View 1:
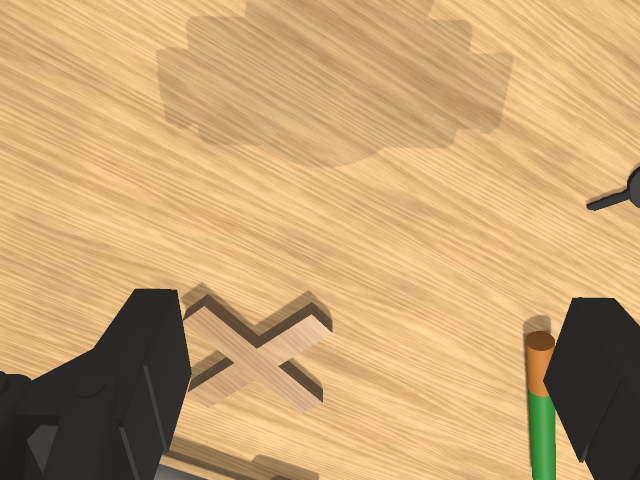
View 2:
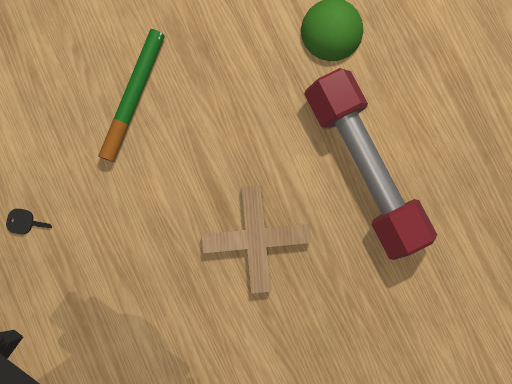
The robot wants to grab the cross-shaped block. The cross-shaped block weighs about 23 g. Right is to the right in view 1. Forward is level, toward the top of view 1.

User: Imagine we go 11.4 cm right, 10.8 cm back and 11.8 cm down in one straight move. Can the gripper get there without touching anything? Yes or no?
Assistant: Yes
